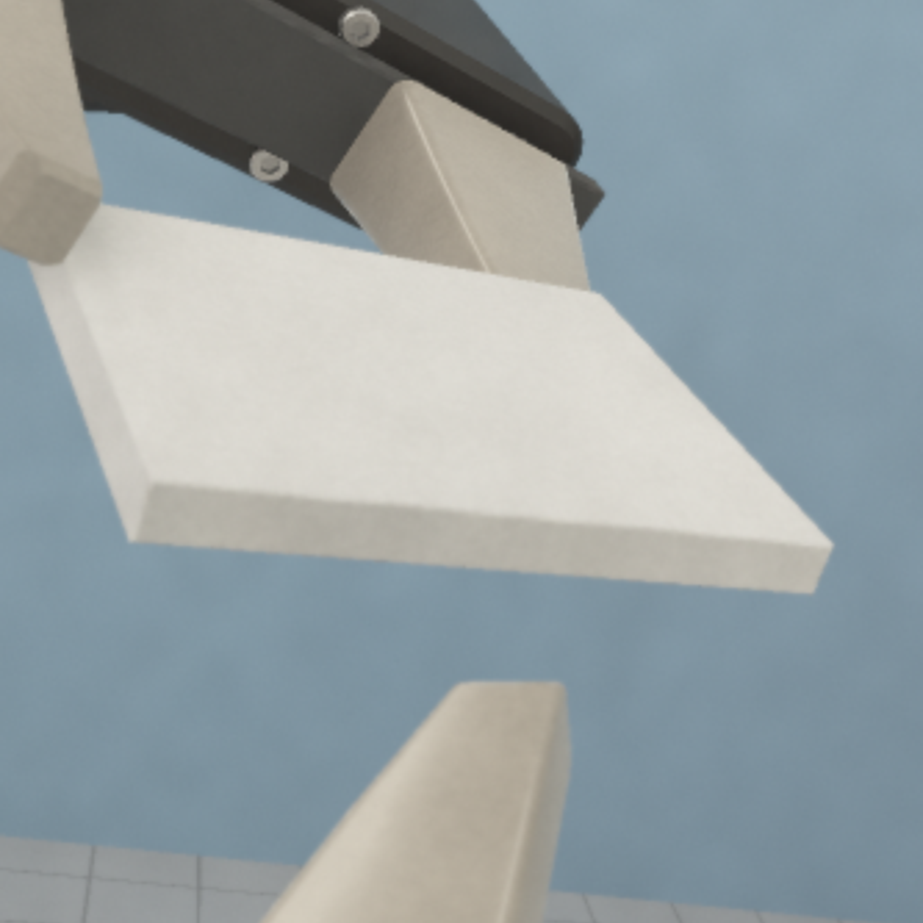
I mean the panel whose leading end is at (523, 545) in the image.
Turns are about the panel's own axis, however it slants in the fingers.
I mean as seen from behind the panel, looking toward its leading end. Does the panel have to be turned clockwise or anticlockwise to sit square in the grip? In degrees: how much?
anticlockwise, 15°
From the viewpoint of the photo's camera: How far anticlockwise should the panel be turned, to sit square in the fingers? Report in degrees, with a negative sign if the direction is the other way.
-15
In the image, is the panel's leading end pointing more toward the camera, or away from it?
toward
